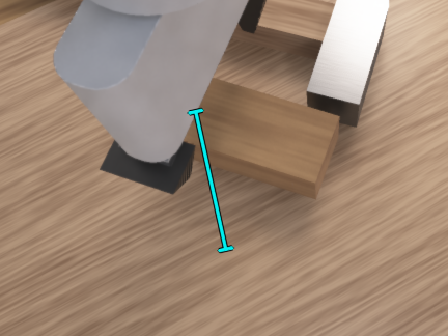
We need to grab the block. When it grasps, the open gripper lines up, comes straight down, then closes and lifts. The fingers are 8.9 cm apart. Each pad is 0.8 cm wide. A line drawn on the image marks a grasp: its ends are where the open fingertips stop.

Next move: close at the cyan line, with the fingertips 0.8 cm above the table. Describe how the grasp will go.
It slips out as the fingers close.
